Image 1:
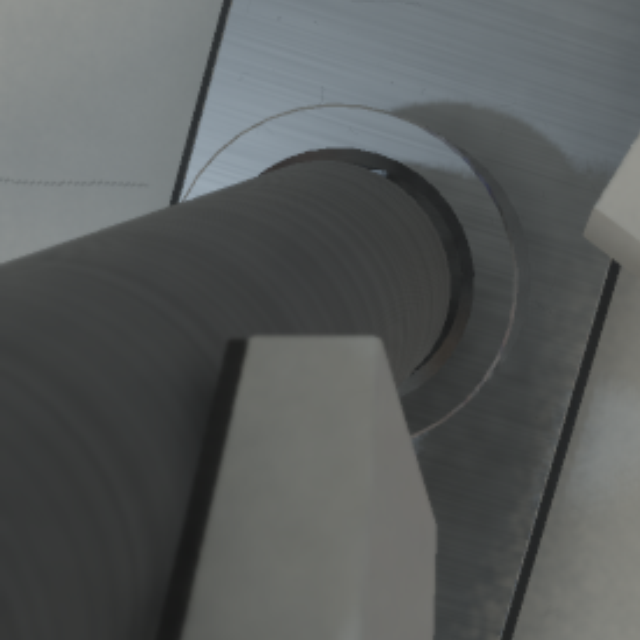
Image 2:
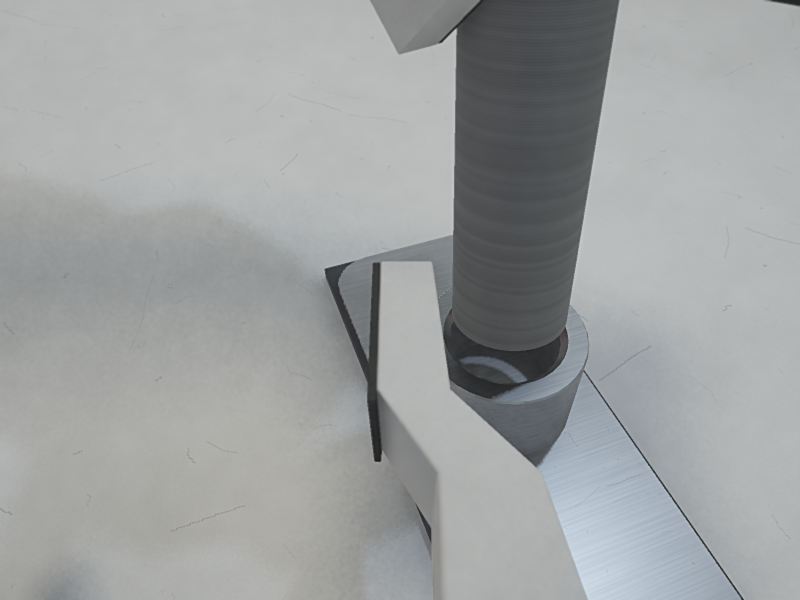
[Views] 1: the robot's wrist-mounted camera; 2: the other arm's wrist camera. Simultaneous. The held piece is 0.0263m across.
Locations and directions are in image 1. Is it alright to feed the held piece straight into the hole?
Not yet. Swing the held piece's back end 4 deg to the right and 8 deg toward the top of the picture, pivoting on its tip. Then slide it straight in.
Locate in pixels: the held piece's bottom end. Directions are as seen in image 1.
(330,281)
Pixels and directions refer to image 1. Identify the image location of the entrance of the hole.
(342,279)
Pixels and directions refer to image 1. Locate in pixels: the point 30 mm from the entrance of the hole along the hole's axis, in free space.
(288,287)
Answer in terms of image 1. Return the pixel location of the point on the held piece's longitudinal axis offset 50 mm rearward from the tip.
(172,385)
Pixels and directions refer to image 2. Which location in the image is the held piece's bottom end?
(508,312)
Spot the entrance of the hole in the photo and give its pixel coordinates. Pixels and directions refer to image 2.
(505,333)
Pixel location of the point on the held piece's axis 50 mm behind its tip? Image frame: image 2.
(527,100)
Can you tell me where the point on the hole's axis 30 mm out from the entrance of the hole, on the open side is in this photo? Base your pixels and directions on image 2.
(520,240)
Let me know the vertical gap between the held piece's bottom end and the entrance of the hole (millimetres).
7.7 mm
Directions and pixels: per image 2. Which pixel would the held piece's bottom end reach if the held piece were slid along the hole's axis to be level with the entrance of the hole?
(505,333)
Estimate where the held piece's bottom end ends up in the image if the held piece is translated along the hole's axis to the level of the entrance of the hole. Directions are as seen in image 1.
(342,279)
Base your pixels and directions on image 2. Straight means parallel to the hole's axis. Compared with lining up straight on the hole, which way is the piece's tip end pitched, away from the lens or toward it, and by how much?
Toward the lens, 8°
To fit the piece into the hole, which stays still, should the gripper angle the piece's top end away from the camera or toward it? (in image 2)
Angle the top end 8 degrees toward the camera.
